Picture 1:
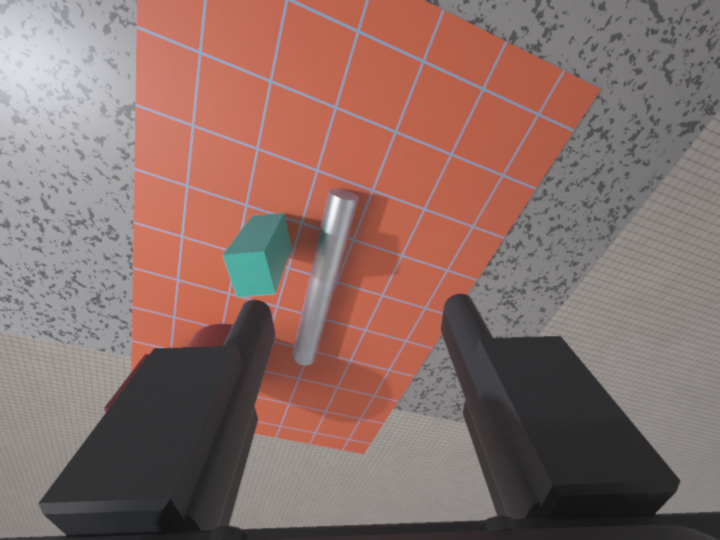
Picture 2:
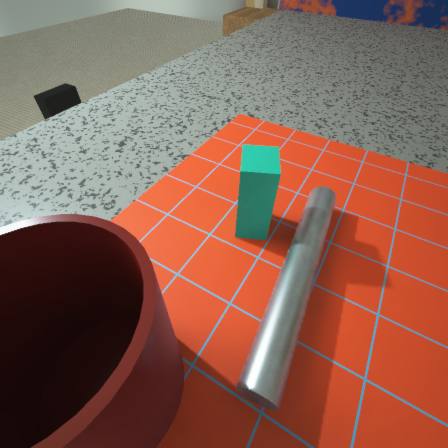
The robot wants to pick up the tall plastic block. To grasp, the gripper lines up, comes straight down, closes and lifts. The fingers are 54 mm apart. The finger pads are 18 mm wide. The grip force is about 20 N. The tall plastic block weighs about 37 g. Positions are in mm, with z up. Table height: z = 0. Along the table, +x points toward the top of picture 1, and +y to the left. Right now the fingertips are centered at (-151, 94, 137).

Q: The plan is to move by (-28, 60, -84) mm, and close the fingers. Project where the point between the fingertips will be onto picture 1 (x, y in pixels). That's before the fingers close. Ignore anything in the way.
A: (254, 266)

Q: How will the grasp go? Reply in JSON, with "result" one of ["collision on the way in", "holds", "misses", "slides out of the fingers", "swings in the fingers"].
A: {"result": "slides out of the fingers"}

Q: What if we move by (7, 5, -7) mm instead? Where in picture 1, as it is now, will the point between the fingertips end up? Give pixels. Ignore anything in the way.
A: (341, 287)

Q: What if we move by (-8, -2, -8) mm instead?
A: (364, 320)

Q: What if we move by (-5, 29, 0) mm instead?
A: (270, 330)

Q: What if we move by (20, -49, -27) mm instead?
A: (489, 225)

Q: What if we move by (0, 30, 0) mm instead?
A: (264, 318)

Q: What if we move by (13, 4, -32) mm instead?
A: (346, 240)

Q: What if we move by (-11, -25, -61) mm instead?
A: (405, 258)

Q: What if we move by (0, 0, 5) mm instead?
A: (358, 326)
